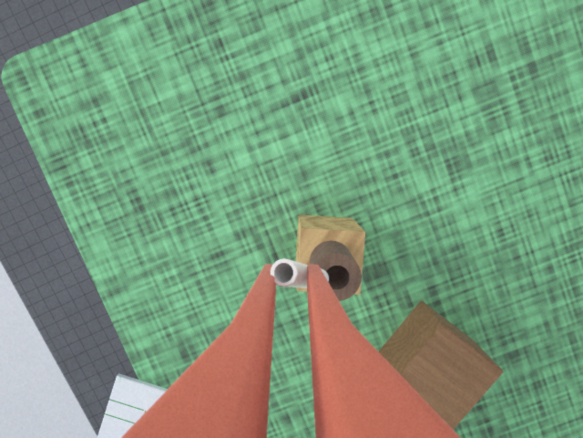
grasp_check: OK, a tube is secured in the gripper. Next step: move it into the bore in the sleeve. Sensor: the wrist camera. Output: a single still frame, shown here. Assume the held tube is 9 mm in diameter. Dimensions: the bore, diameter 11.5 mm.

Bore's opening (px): [337, 277]
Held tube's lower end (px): [318, 278]
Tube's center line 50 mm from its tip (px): [295, 274]
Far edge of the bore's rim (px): [340, 289]
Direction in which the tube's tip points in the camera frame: [0.22, 0.14, 0.97]
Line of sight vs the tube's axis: 10°
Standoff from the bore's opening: 3.1 mm
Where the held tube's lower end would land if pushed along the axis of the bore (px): [318, 276]
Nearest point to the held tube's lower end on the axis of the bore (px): [337, 279]

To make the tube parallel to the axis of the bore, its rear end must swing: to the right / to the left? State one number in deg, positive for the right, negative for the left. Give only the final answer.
+8

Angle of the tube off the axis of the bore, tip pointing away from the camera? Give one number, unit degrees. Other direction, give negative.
+19

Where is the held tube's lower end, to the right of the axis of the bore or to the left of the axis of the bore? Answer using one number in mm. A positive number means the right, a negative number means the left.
-8.0

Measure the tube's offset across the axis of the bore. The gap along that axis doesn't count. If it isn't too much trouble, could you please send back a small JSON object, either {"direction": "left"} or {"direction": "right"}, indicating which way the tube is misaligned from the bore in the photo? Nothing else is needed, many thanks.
{"direction": "left"}

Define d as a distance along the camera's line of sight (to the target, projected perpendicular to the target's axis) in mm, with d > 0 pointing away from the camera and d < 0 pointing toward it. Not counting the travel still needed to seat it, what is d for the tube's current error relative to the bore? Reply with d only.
-2.9

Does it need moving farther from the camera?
Yes.
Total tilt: 21°
